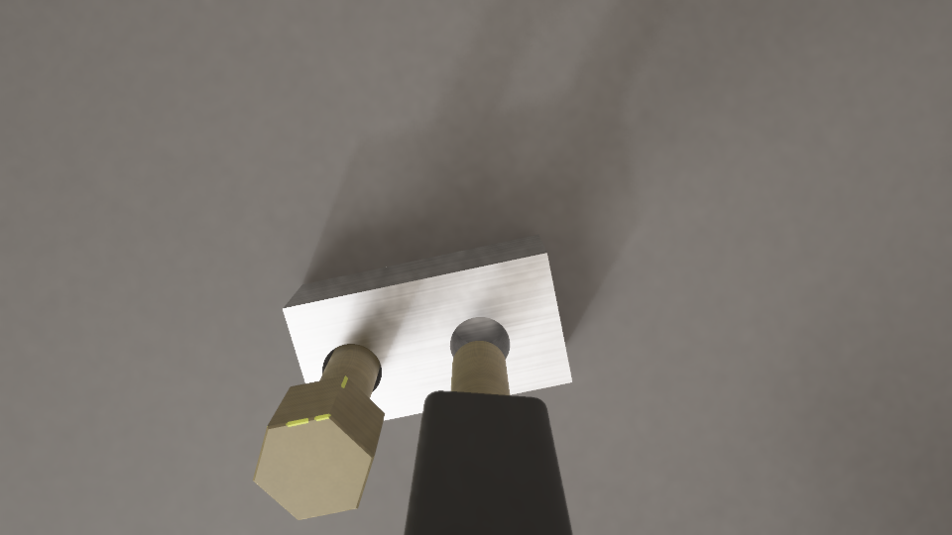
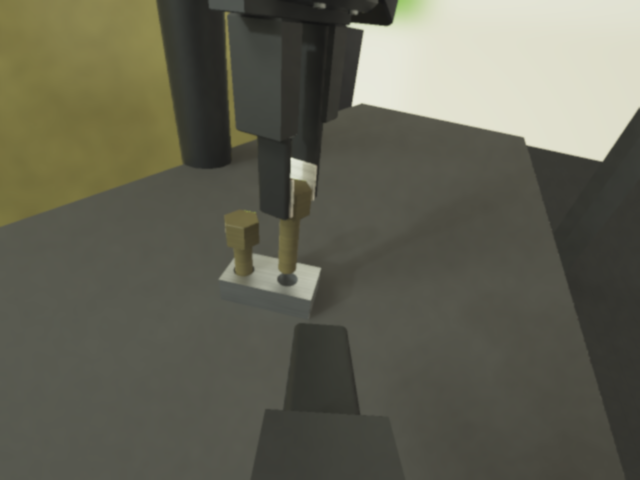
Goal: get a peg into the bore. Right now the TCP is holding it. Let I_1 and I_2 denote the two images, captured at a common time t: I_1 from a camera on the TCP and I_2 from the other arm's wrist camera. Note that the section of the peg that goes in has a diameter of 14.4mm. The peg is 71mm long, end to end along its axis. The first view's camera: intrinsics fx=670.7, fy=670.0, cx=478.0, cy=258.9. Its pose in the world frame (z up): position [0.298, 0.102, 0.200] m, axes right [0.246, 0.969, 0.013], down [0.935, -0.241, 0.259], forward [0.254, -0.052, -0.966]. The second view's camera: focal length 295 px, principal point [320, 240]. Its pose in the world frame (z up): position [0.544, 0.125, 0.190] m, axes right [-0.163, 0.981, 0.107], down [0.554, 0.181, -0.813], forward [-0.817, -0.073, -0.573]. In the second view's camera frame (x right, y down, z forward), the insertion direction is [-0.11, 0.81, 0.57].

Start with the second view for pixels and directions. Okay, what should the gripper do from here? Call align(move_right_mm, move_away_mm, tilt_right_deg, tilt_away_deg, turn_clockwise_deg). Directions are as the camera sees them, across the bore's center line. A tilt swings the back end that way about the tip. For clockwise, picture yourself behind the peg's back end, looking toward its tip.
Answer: align(0.7, 0.5, 0, 0, 0)
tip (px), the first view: [479, 365]
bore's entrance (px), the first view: [480, 345]
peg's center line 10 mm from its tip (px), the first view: [479, 382]
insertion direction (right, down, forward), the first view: [-0.01, -0.26, 0.97]
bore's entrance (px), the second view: [287, 279]
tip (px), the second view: [287, 268]
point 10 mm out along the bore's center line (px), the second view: [288, 269]
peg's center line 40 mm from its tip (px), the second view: [289, 225]
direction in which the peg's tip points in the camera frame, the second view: [-0.11, 0.81, 0.57]
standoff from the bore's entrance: 12.4 mm
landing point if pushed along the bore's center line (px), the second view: [286, 279]
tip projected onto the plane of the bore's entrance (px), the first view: [478, 347]
